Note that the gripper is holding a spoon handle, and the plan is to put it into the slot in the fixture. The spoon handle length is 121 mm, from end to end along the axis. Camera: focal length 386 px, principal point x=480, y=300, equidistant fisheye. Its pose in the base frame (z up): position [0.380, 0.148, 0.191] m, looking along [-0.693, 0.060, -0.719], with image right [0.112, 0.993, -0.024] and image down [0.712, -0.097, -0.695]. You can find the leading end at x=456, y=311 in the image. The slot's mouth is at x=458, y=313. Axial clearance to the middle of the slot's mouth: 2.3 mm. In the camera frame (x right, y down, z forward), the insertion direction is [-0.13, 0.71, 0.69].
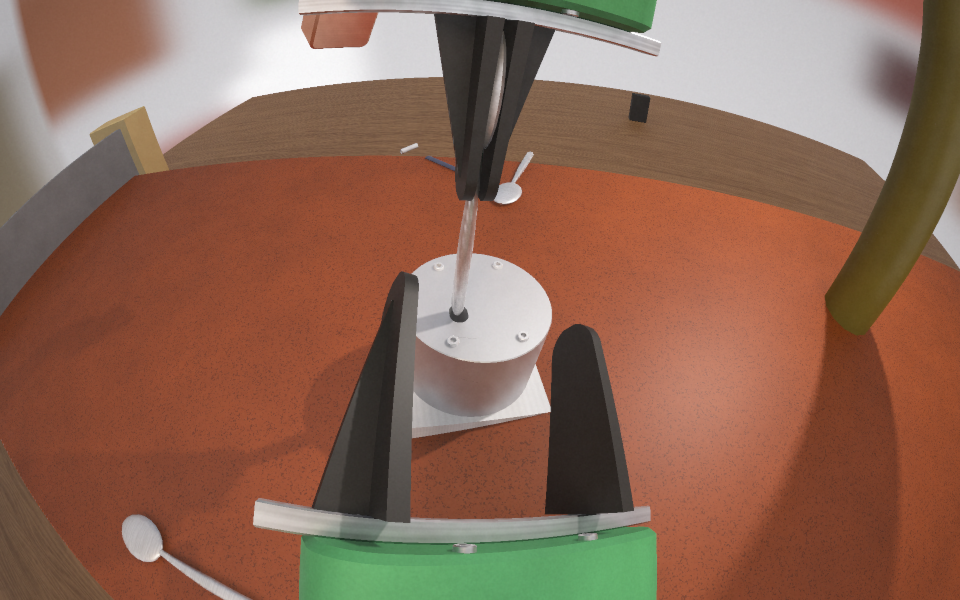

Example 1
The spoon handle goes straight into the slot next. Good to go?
Yes. It's lined up and straight, so guide it straight in.
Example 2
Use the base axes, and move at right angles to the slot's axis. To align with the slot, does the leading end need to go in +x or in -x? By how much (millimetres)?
-x, 0.9 mm
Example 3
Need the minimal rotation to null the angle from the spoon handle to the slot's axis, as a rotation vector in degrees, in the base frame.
[0, 0, 0]
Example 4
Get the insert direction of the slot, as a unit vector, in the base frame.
[0.01, -0.16, -0.99]
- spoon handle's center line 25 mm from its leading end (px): x=462, y=270
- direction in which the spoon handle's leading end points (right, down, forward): [-0.13, 0.71, 0.69]
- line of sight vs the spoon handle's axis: 44°
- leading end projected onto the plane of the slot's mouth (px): x=456, y=314
